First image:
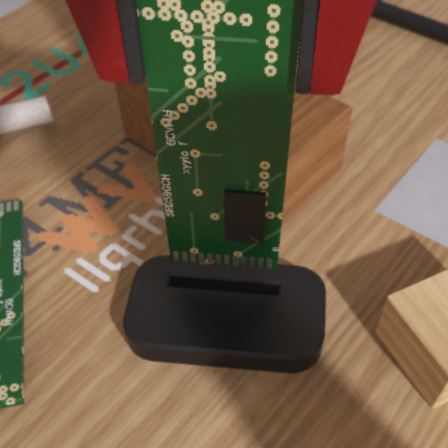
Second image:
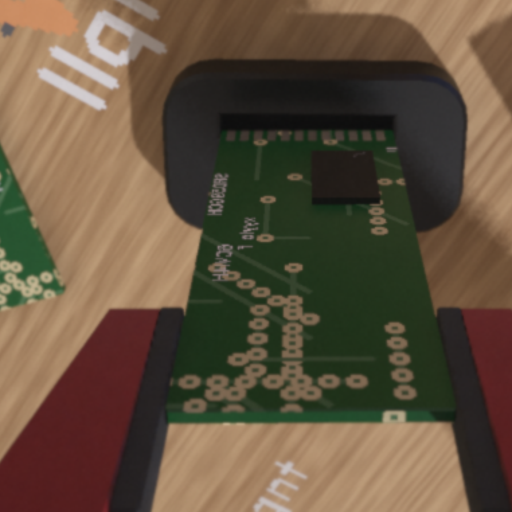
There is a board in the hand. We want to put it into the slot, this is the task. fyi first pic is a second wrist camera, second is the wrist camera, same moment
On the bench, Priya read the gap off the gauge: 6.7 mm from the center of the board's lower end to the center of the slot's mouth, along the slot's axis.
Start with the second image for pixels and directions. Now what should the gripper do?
Shift the board 1.4 mm away from the camera. Then guide it straight in.
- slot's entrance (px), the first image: (223, 284)
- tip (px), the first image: (224, 263)
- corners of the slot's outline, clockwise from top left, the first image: (170, 274), (279, 283), (278, 294), (167, 285)
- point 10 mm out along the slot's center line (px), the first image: (222, 258)
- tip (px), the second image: (307, 135)
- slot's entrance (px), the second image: (306, 126)
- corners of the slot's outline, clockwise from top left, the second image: (219, 115), (394, 116), (393, 137), (219, 135)
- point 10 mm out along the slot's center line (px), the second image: (306, 152)
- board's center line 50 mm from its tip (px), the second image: (309, 323)
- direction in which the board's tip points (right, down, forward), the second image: [-0.01, -0.33, 0.94]
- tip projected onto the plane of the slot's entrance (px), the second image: (307, 118)
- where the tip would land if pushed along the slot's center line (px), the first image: (224, 280)
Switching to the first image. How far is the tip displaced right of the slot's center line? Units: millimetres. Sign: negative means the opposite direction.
0.3
